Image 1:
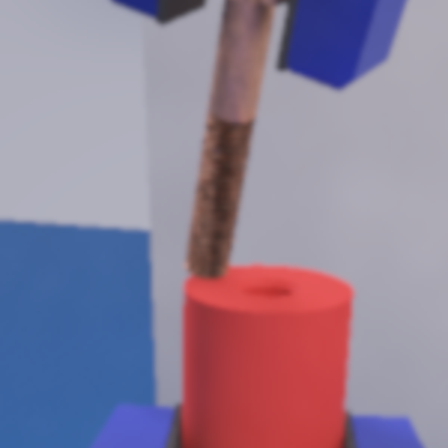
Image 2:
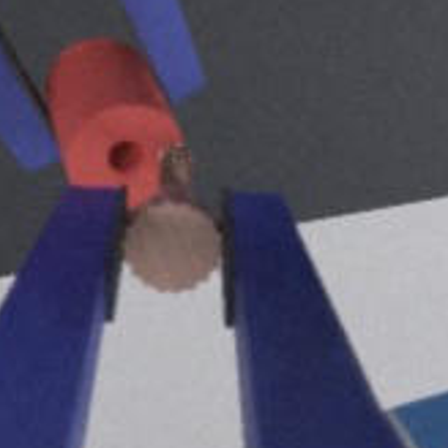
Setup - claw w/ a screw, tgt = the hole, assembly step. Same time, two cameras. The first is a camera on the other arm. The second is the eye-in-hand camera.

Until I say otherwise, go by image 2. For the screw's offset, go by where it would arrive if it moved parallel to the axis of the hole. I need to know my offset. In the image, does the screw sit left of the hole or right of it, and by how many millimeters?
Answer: Right of it, 7 mm

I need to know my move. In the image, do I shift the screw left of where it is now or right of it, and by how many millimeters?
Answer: Left of it, 7 mm

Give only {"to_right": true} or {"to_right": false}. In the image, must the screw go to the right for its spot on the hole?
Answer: {"to_right": false}

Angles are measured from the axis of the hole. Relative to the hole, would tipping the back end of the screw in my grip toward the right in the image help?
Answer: Yes

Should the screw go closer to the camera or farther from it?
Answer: Closer

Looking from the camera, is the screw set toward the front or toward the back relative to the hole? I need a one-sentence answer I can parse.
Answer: It is set toward the back.

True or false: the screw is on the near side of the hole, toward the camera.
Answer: False

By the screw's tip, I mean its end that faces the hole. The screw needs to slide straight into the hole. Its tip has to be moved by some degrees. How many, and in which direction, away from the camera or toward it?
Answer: 16 degrees, toward the camera.

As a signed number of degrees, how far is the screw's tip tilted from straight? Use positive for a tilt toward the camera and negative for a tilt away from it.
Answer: -16°
